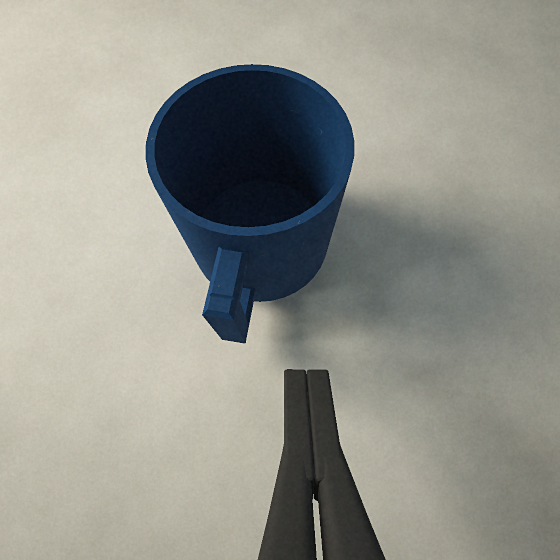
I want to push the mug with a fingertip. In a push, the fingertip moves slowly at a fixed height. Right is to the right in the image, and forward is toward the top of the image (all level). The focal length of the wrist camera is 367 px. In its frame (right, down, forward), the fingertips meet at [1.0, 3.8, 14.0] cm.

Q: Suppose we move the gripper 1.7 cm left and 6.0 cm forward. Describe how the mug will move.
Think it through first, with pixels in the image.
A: The push goes from [305, 379] to [263, 237].
In the image, it goes mostly up.
The center of mass is at [255, 216]. Projected to the push's height, it's at [252, 191].
The push's line passes through the center of mass.
Pushing up, through the center of mass, slides it with almost no turn.
Answer: It slides along with almost no turn.

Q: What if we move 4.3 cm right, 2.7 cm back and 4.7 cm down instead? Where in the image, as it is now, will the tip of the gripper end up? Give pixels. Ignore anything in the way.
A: [390, 445]
